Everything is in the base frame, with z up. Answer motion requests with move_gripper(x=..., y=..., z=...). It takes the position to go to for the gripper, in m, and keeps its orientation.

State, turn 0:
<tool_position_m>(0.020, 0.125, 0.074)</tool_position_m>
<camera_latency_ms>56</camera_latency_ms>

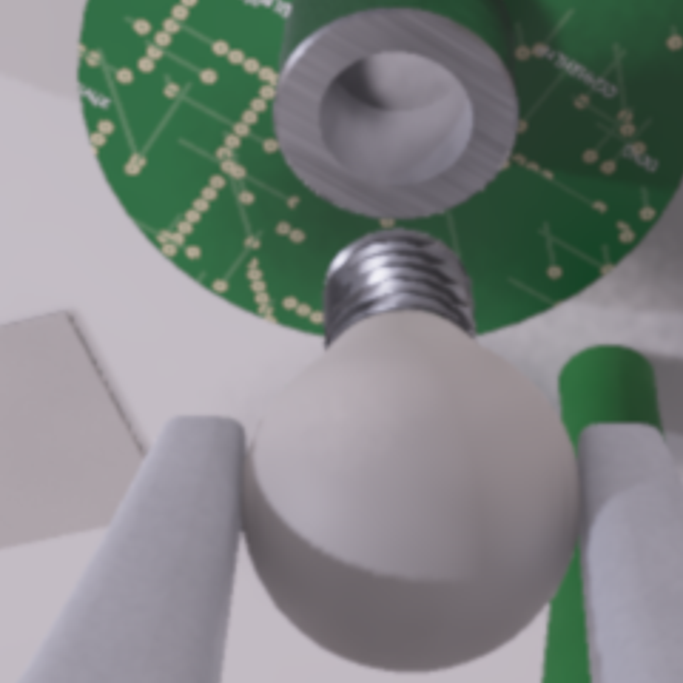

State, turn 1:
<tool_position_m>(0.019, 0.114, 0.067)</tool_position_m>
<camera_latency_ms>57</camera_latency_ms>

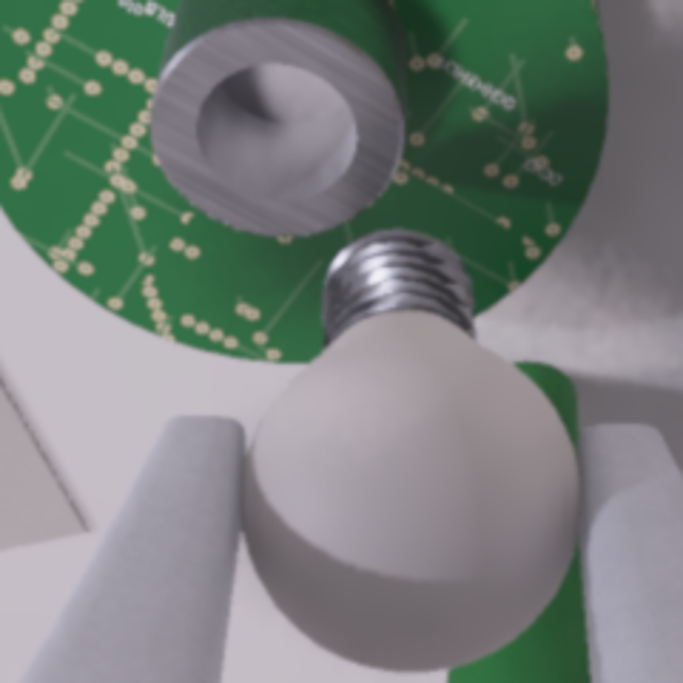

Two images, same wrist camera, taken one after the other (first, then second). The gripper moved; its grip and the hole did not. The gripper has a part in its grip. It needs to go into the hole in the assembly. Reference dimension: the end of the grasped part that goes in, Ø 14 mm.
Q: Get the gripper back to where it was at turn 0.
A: move_gripper(x=0.020, y=0.125, z=0.074)

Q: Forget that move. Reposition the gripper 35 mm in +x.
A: move_gripper(x=0.054, y=0.114, z=0.067)
